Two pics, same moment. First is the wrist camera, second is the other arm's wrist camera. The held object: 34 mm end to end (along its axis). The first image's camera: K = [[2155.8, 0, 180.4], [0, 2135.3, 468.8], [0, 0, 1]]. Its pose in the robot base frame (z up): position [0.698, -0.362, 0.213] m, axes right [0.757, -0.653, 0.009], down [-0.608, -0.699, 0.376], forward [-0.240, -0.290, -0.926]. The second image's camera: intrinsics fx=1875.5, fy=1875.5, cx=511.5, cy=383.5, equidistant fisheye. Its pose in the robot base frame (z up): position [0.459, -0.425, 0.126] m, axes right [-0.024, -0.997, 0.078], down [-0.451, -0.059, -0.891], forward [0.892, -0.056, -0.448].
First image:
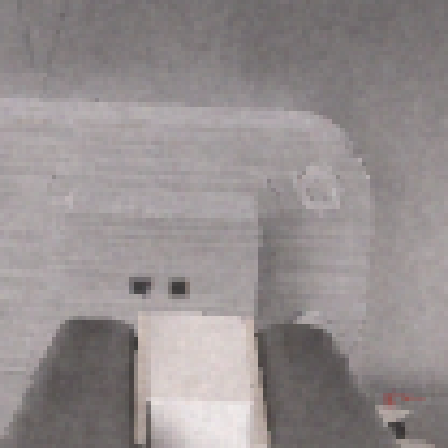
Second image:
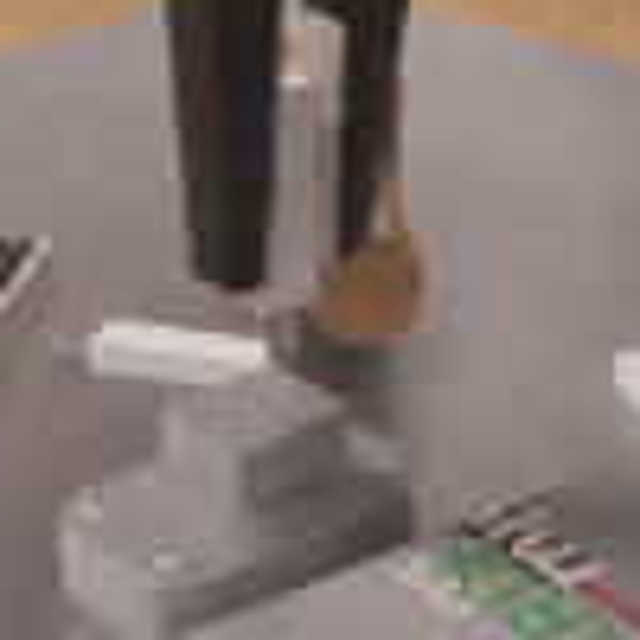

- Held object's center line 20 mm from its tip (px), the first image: [195, 378]
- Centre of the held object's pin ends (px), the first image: [191, 318]
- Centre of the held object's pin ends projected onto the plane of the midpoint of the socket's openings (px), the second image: [280, 401]
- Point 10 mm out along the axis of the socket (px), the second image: [258, 331]
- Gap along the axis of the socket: 5.9 mm
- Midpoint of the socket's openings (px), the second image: [257, 406]
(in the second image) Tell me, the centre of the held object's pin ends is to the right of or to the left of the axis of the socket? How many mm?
Right, 2.8 mm
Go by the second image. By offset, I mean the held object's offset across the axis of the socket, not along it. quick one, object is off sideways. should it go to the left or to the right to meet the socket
to the left
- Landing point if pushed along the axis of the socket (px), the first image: [191, 299]
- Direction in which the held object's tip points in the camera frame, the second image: [-0.03, 0.91, 0.41]
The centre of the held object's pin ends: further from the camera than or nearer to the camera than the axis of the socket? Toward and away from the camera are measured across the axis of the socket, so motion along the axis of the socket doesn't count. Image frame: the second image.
Further
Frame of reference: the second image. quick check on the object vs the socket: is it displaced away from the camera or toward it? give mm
away from the camera, 1.3 mm
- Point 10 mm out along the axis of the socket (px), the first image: [159, 321]
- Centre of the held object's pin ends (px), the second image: [281, 358]
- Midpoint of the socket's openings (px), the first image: [159, 288]
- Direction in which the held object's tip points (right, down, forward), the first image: [-0.01, -0.32, 0.95]
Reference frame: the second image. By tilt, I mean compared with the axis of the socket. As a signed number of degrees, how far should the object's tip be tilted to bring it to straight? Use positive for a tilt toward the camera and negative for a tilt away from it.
-3°
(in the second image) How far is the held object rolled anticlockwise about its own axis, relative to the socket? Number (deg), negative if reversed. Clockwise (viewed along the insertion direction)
0
